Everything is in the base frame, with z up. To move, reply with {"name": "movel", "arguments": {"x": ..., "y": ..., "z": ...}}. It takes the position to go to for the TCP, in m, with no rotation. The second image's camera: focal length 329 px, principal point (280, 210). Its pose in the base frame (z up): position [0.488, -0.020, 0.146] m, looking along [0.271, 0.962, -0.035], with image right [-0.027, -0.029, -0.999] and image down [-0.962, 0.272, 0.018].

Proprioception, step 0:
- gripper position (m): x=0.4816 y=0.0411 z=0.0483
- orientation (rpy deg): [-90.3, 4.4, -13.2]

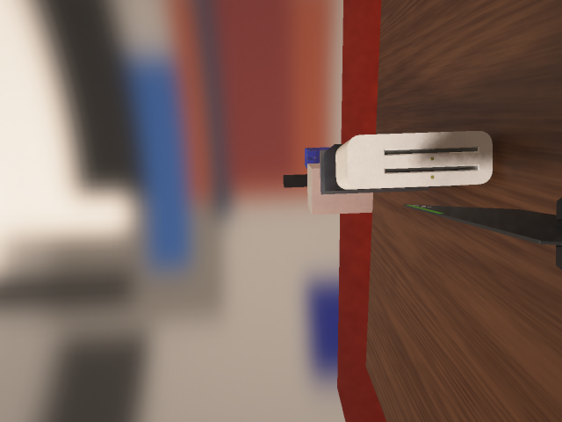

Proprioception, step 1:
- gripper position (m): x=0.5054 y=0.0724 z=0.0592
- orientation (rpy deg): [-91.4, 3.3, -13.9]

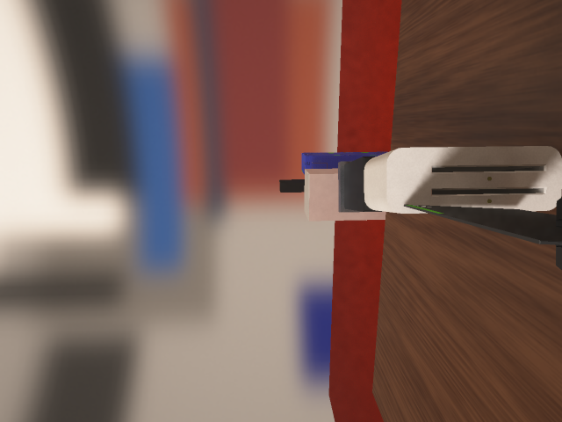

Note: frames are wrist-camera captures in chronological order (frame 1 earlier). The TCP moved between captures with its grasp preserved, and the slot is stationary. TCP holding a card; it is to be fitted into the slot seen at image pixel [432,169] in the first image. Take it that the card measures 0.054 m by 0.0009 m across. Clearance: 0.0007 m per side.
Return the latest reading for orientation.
[-91.4, 3.3, -13.9]
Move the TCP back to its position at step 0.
{"name": "movel", "arguments": {"x": 0.4816, "y": 0.0411, "z": 0.0483}}
